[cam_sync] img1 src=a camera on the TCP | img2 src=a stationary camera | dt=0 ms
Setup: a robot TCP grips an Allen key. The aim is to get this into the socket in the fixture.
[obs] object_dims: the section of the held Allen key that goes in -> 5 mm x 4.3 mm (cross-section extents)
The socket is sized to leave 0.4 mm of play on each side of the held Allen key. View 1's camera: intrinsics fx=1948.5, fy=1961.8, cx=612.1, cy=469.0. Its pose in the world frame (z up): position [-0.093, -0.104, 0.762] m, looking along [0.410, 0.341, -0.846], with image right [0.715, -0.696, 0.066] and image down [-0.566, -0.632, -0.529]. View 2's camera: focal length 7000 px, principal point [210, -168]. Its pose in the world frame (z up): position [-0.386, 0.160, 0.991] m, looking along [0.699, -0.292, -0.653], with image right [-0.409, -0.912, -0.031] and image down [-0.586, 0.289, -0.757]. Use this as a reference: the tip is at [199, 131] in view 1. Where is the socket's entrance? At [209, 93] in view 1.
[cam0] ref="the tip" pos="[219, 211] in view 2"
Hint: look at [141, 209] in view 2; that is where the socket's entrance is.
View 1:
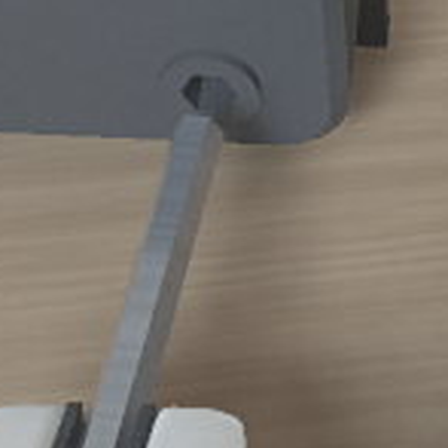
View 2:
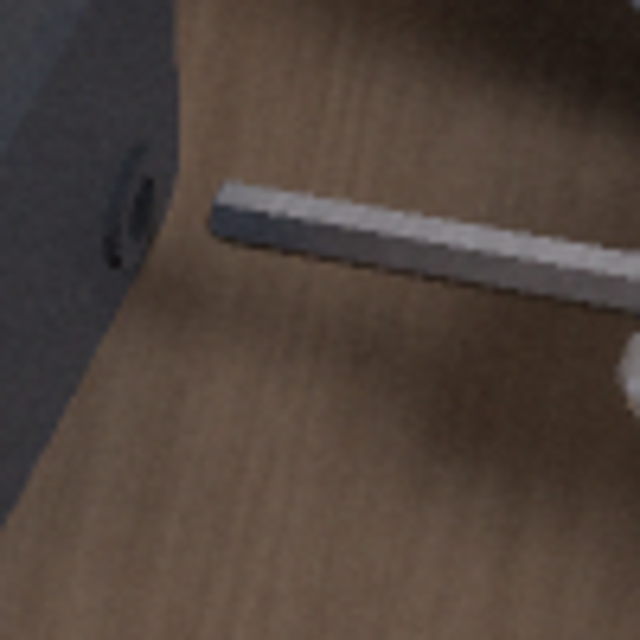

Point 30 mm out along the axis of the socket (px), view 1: [173, 337]
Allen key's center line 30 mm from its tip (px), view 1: [134, 355]
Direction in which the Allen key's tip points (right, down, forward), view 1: [0.06, -0.77, 0.64]
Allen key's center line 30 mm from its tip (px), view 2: [577, 275]
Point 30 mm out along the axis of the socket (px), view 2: [508, 294]
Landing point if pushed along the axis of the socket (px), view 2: [140, 193]
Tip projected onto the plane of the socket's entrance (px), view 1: [207, 81]

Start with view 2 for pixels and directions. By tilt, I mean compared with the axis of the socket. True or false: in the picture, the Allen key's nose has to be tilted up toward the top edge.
True

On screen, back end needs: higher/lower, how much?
Lower, 3°

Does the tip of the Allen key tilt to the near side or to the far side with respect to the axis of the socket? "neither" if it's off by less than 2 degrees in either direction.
Far side

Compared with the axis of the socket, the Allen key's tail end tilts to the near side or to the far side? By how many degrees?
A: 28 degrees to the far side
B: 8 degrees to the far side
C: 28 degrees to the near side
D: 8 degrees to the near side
D

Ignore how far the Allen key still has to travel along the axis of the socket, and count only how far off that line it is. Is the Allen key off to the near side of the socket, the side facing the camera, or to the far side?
near

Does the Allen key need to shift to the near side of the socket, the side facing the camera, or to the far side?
far

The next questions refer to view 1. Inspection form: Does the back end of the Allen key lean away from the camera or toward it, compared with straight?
The back end leans 7° toward the camera.

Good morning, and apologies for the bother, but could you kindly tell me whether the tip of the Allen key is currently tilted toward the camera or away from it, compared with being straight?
Away
